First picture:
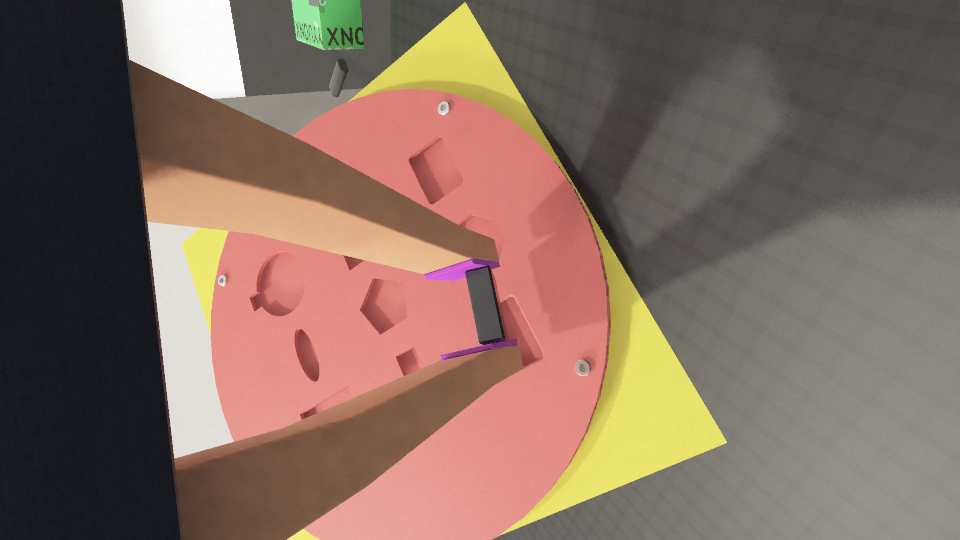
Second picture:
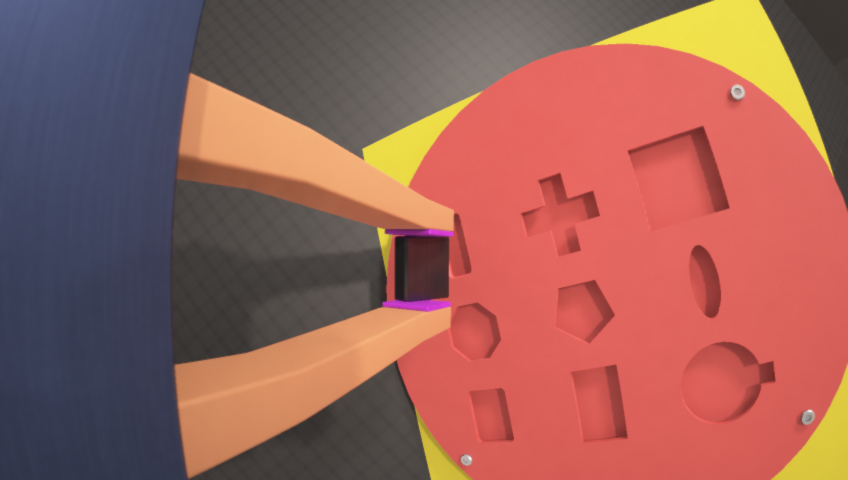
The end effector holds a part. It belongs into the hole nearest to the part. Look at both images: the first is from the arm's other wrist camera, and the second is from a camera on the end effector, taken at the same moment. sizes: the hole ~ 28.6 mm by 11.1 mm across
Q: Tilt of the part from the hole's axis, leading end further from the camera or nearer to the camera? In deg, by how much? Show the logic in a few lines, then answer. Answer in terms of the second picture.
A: If it were straight, the part would be seen about 31° from end-on
It's seen about 50° from end-on
Its back end leans 50 - 31 = 19° further from the camera, so its leading end points nearer to the camera
Answer: nearer, 19 degrees
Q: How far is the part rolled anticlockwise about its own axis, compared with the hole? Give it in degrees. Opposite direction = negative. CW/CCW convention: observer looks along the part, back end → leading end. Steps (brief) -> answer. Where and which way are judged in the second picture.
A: Across its leading end, its midline runs from [443, 294] to [443, 238]
Matched to the hole, that would run from [448, 294] to [439, 239]
So it's rolled about 15° clockwise
Answer: -15
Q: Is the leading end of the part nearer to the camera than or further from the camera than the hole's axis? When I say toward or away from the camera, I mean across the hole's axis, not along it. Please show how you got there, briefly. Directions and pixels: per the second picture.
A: The second picture: leading end at [443, 266], hole at [454, 245]
The first picture: leading end at [490, 311], hole at [516, 331]
Let g be the gap along the axis, d the offset away from the second picture's camera, and s the offset downward in the second picture
s ≈ 9.3 mm
In the second picture it looks 4.6 mm out along the axis: 0.5 g + 0.87 d - 0.04 s = 4.6
In the first picture it looks 9.7 mm out along the axis: 0.34 g - 0.92 d + 0.21 s = 9.7
Solving: g = 15.0 mm, d = -2.9 mm
Answer: nearer
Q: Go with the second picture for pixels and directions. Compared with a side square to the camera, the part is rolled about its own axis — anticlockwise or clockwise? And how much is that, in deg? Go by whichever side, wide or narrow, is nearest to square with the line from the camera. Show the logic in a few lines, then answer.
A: Across its leading end, its midline runs from [443, 294] to [443, 238]
Square to the camera, that would run from [445, 294] to [442, 238]
So it's rolled about 5° clockwise
Answer: clockwise, 5 degrees
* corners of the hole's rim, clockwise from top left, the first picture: [490, 307], [512, 294], [543, 356], [521, 368]
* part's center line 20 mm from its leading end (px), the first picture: [485, 305]
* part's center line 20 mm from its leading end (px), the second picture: [406, 268]
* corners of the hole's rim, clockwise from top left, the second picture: [438, 220], [457, 213], [471, 272], [450, 277]
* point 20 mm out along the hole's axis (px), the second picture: [431, 245]
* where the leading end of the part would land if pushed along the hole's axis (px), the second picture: [460, 265]
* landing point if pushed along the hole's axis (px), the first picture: [504, 311]
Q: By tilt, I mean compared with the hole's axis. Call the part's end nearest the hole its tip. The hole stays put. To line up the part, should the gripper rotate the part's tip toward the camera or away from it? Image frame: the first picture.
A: Rotate the tip 18° toward the camera.
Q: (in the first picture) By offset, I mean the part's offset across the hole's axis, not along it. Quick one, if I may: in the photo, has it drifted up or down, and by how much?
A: Up, 8.2 mm
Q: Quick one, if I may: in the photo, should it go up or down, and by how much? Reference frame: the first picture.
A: Down, 8.2 mm
